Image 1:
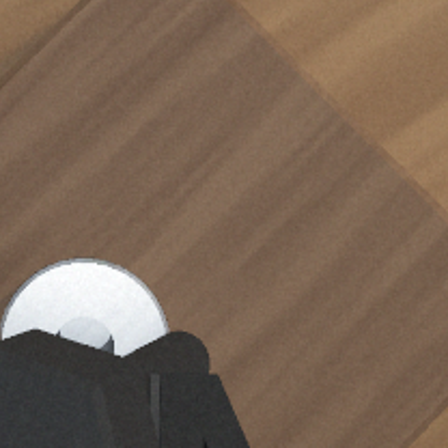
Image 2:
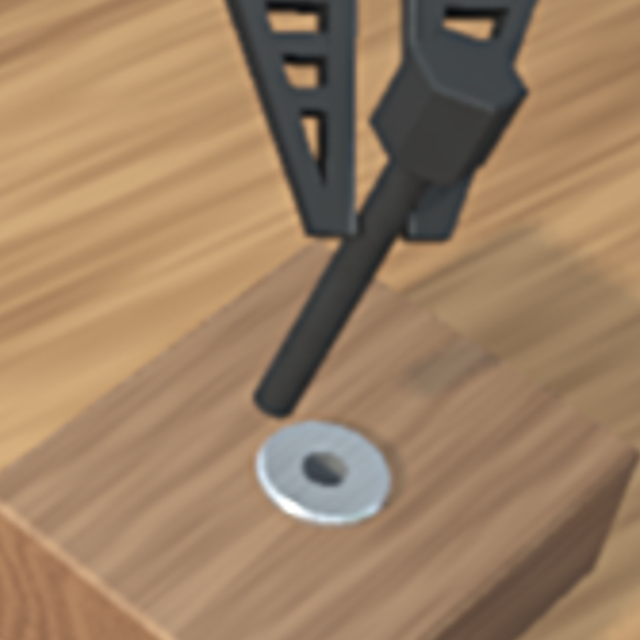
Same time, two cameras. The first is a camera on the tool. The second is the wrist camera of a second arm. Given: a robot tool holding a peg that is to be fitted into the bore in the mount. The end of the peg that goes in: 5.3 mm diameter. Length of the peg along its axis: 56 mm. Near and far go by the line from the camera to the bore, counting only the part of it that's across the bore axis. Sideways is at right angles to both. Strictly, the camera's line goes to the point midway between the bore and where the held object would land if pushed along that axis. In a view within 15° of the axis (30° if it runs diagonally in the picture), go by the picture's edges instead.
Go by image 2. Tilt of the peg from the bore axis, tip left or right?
Left
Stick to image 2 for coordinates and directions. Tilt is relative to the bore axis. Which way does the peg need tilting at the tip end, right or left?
Right
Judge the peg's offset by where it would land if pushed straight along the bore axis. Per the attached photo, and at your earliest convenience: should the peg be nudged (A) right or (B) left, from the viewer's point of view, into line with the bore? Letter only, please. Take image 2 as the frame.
A
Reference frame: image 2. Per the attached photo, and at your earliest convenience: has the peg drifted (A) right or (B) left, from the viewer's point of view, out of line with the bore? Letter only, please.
B
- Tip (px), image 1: (179, 362)
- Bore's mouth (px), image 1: (83, 348)
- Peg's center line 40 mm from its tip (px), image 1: (76, 430)
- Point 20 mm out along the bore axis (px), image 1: (81, 376)
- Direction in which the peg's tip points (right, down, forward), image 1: [0.23, 0.18, 0.96]
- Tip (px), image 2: (273, 402)
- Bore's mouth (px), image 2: (324, 469)
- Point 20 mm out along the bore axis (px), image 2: (355, 359)
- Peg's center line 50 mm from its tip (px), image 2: (448, 104)
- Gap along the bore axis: 12.1 mm
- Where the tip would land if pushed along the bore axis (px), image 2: (257, 467)
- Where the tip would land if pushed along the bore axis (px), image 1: (173, 346)
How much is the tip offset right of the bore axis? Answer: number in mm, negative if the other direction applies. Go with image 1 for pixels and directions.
8.3
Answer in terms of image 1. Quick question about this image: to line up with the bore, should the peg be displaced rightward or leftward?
It should be displaced leftward.
